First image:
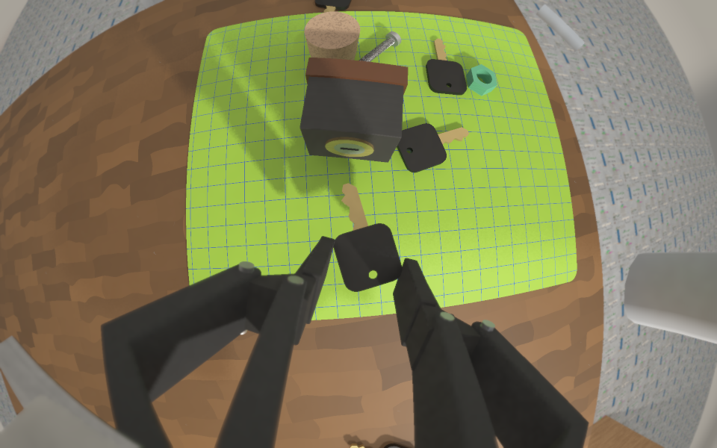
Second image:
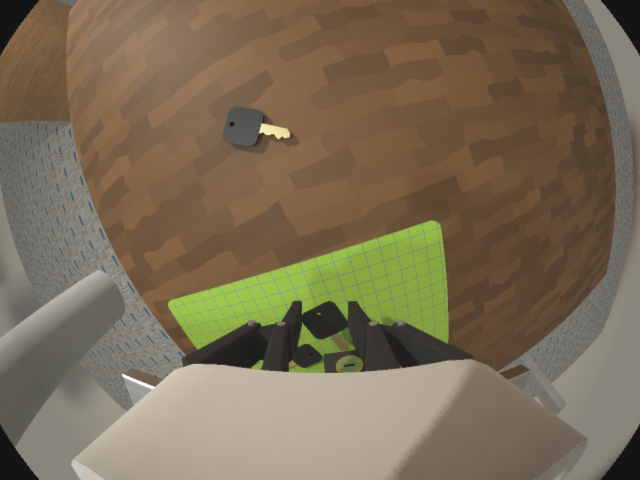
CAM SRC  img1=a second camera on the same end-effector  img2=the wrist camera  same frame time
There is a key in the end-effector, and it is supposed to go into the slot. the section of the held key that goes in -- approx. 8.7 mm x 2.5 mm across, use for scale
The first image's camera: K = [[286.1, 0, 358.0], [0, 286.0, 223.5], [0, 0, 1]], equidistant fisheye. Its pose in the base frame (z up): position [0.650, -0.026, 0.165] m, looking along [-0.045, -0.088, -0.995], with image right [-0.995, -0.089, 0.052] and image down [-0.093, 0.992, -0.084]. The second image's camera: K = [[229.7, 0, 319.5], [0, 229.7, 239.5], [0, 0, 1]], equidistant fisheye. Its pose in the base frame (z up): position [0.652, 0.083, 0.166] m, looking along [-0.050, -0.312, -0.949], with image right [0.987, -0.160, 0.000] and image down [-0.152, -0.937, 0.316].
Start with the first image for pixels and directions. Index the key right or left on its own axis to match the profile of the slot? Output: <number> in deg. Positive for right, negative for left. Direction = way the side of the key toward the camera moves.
+2.3

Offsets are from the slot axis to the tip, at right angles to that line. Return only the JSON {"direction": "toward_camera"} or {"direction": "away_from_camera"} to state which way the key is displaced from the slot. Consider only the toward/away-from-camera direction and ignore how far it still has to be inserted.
{"direction": "away_from_camera"}

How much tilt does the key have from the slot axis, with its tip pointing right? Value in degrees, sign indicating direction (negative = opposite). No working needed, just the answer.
-21.7

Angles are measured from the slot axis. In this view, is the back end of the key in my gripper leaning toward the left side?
No

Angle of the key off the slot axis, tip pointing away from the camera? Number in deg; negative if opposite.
+1.9
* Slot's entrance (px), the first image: (349, 149)
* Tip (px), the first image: (345, 184)
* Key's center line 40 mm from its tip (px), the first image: (370, 266)
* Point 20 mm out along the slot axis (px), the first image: (345, 190)
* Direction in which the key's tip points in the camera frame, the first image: [-0.29, -0.95, 0.09]
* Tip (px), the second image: (347, 349)
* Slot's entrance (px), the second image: (349, 365)
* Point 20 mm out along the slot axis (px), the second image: (347, 349)
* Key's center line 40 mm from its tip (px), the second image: (321, 317)
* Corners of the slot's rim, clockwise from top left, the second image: (344, 364), (354, 363), (354, 365), (344, 367)
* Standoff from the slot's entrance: 0.0165 m
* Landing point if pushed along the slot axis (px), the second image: (348, 361)
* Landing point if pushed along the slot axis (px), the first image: (349, 151)
